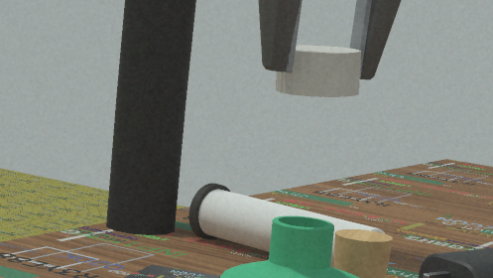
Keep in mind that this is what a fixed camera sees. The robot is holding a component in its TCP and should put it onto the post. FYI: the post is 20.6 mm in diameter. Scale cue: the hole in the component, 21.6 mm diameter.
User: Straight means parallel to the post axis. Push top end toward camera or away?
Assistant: away
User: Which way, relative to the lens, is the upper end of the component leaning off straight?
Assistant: Toward the lens
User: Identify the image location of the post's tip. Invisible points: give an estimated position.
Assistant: (303, 222)
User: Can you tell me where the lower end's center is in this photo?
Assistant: (317, 91)
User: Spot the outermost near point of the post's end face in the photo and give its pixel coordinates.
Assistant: (303, 227)
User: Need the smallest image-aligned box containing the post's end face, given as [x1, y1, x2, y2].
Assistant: [274, 215, 333, 228]
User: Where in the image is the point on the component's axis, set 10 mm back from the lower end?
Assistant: (318, 60)
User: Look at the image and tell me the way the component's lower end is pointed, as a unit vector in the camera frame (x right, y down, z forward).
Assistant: [-0.05, 0.98, 0.20]
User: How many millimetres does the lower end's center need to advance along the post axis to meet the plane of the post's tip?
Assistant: 43 mm
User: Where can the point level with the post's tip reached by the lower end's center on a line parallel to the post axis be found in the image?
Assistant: (304, 223)
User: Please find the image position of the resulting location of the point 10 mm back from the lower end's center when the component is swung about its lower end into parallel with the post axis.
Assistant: (320, 60)
